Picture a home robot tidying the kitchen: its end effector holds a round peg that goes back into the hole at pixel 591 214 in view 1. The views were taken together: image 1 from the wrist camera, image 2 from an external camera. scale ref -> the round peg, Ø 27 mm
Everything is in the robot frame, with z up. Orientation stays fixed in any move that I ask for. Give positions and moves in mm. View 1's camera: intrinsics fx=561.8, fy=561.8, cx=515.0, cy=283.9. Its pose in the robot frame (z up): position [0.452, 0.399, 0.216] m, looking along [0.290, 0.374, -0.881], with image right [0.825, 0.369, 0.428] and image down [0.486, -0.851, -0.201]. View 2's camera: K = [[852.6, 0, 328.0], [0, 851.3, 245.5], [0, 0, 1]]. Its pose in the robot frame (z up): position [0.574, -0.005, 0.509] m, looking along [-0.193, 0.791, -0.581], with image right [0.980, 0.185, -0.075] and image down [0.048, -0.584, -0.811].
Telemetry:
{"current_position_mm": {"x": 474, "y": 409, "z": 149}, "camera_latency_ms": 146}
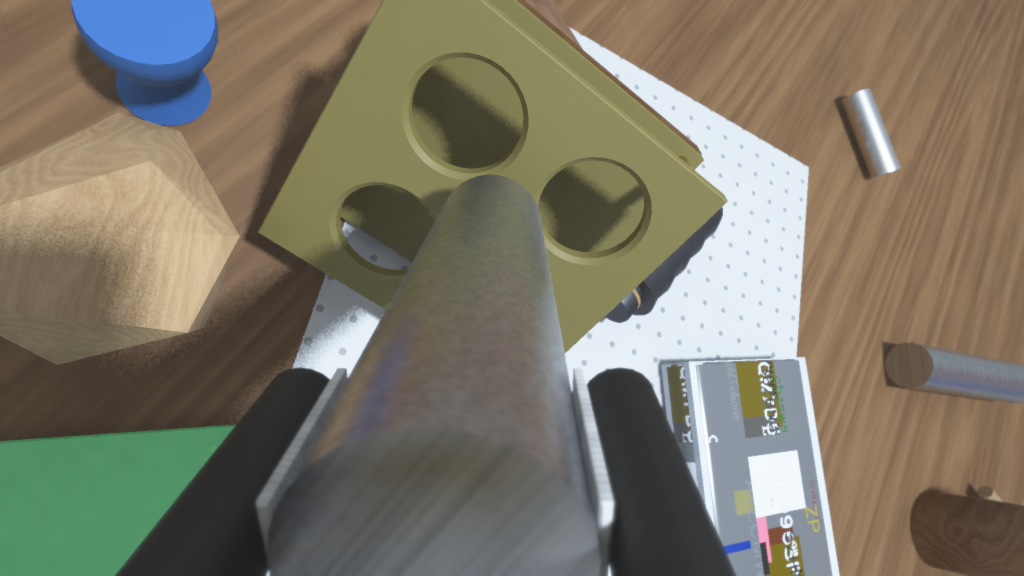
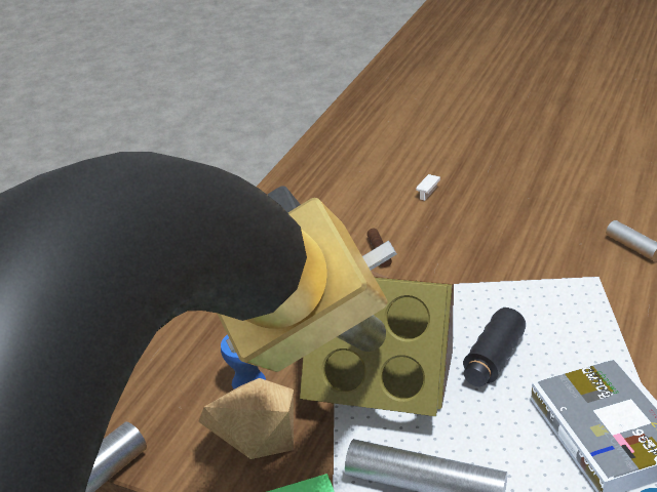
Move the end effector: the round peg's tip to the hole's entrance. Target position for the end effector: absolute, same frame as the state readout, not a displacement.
{"x": 501, "y": 430, "z": 148}
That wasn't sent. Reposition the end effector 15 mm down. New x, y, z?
{"x": 474, "y": 409, "z": 134}
